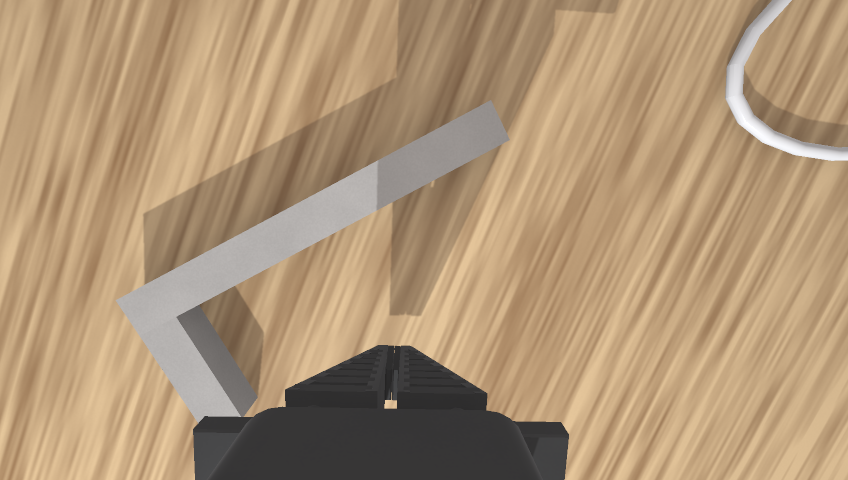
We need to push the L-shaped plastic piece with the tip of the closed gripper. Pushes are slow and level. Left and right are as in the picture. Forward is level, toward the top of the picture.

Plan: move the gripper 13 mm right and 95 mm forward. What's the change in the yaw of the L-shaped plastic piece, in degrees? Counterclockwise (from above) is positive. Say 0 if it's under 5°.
16
